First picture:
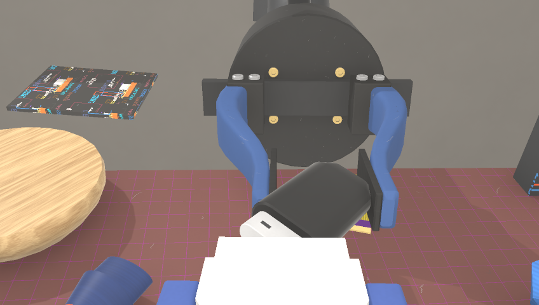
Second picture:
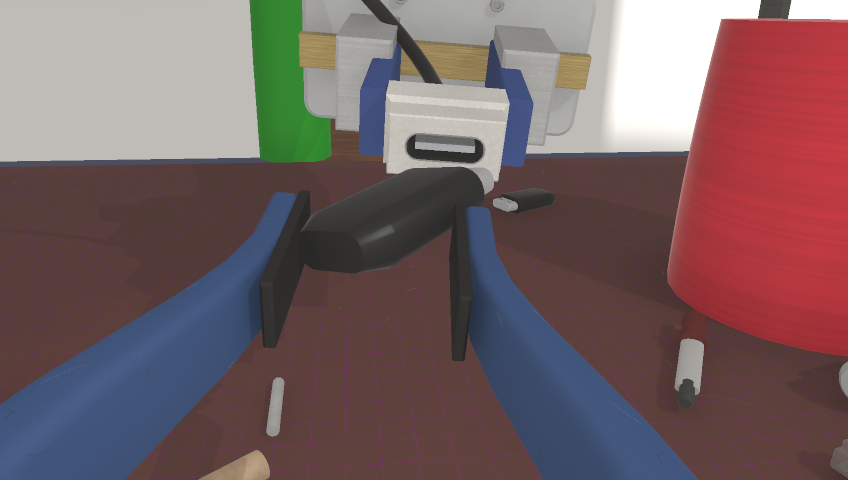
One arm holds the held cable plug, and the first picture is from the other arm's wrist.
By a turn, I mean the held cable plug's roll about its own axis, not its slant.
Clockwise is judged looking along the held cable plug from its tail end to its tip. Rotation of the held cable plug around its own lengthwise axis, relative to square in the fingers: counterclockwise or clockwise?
counterclockwise

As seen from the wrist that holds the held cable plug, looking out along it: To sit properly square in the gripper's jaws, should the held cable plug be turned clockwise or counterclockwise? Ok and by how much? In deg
clockwise, 18 deg

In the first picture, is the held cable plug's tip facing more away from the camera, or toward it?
toward

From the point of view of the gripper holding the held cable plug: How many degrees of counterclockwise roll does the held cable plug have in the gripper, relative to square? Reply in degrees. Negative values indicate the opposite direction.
18

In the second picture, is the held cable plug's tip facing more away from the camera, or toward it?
away
